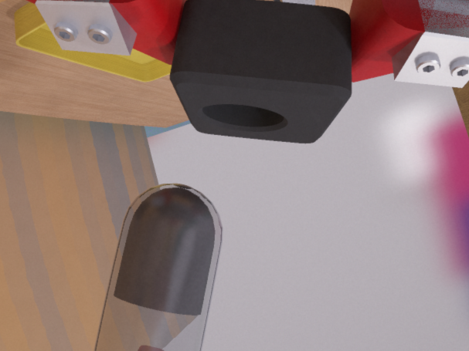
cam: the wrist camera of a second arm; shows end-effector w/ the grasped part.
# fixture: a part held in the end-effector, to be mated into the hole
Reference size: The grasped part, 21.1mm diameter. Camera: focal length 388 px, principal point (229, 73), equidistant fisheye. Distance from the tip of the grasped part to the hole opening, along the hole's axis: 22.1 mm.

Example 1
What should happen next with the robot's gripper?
Swing the part's tail end 3° to the right and 7° further from the camera, pivoting on its tip. Move the part 12.1 mm to the right and 18.5 mm further from the camera. Then push it straight in.
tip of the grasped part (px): (182, 186)
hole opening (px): (242, 119)
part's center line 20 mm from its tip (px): (163, 276)
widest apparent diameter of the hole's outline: 82 px
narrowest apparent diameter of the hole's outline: 23 px
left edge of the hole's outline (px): (201, 114)
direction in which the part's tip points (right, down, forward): [0.17, -0.85, 0.49]
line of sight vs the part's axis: 78°
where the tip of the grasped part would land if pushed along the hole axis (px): (197, 90)
